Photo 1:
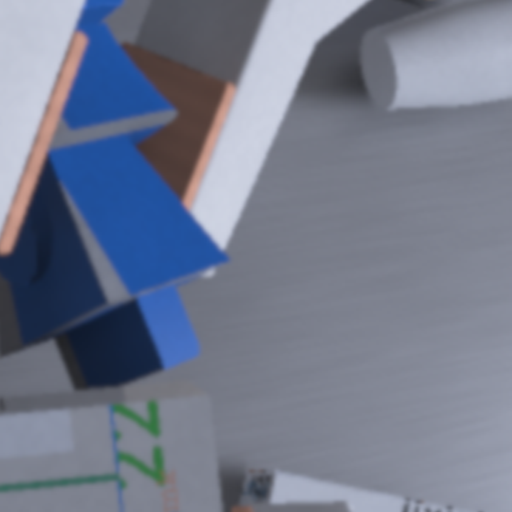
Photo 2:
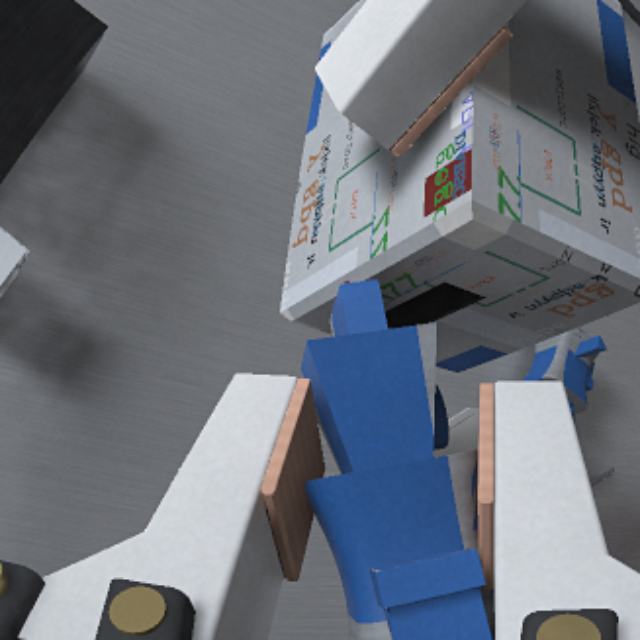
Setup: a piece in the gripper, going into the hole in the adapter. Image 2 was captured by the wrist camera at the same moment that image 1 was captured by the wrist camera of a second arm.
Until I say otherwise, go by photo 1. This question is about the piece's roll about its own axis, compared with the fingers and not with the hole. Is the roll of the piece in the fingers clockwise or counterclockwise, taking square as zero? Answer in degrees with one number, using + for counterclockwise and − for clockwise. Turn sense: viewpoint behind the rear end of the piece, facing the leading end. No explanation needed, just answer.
-16

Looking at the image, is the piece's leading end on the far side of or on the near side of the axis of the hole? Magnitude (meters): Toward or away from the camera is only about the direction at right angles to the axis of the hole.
0.002 m to the far side

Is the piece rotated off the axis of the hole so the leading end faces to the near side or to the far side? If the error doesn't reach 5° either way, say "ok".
ok

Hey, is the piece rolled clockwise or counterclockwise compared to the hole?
counterclockwise
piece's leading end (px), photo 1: (138, 379)
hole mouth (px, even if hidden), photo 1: (25, 408)
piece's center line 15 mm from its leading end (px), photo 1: (74, 219)
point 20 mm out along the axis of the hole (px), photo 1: (4, 178)
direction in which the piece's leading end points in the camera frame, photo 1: [0.37, 0.92, -0.13]
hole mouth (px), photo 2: (423, 310)
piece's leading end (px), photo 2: (352, 299)
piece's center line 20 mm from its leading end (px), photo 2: (386, 472)
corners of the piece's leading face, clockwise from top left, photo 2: (340, 283), (376, 279), (362, 312), (330, 316)
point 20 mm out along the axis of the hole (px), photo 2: (419, 471)
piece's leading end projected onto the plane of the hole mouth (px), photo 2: (353, 287)
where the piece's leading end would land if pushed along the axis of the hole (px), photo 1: (140, 397)
